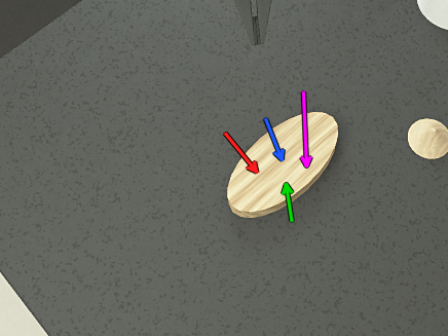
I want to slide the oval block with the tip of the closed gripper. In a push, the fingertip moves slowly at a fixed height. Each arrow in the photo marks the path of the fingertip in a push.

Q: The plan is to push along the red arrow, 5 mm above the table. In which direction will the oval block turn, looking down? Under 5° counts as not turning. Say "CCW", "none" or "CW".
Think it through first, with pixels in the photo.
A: The push goes from (225, 133) to (256, 171).
In the photo, it goes mostly down.
The center of mass is at (283, 163).
The push's line passes left of the center of mass.
Pushing down, left of the center of mass, turns it counterclockwise.
Answer: CCW
